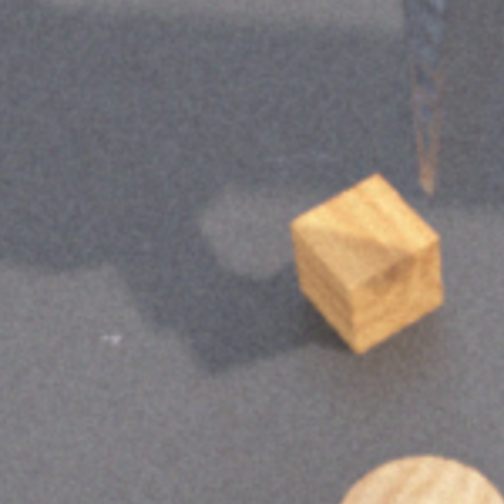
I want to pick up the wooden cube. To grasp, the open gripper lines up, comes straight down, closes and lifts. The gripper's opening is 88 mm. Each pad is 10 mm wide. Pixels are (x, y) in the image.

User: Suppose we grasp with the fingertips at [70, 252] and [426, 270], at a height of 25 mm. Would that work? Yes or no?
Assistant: No
